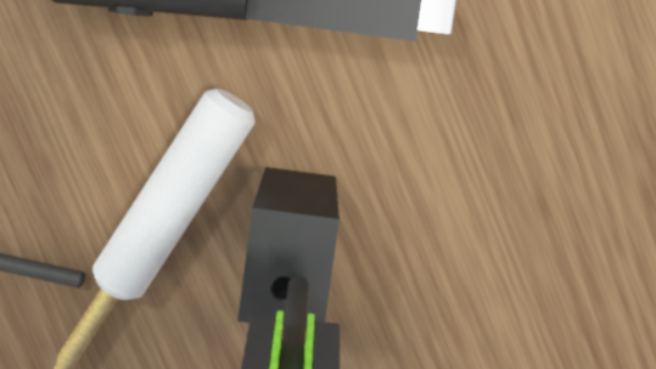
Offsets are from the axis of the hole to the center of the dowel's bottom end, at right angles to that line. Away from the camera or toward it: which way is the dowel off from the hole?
toward
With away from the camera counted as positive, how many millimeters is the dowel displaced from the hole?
-1.3 mm
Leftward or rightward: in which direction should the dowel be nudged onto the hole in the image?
Leftward
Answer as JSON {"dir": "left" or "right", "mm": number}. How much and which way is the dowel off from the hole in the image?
{"dir": "right", "mm": 3.0}
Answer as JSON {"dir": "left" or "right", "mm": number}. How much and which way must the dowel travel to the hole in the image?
{"dir": "left", "mm": 3.0}
